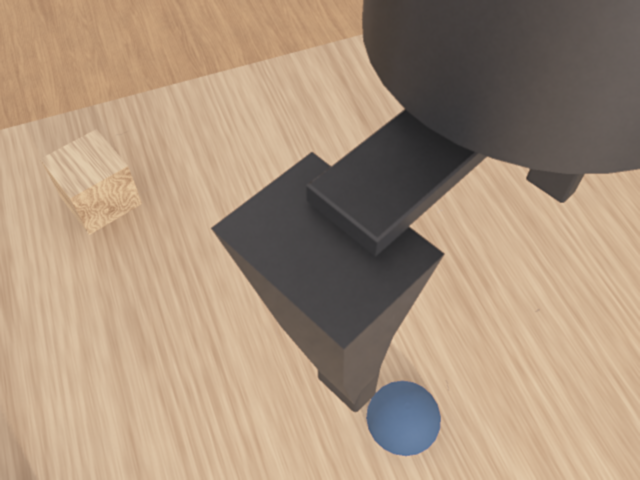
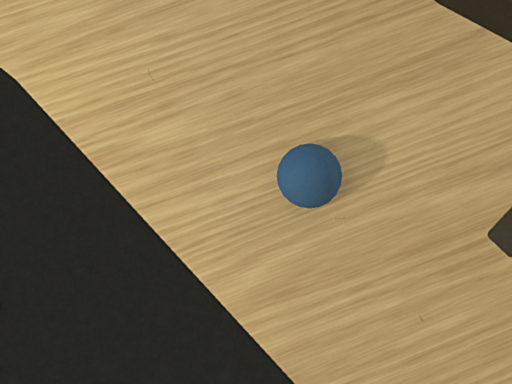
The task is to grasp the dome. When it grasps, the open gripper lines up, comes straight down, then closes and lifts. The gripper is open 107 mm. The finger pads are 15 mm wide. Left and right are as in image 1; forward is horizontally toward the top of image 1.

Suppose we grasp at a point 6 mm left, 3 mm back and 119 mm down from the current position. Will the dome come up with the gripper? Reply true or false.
false
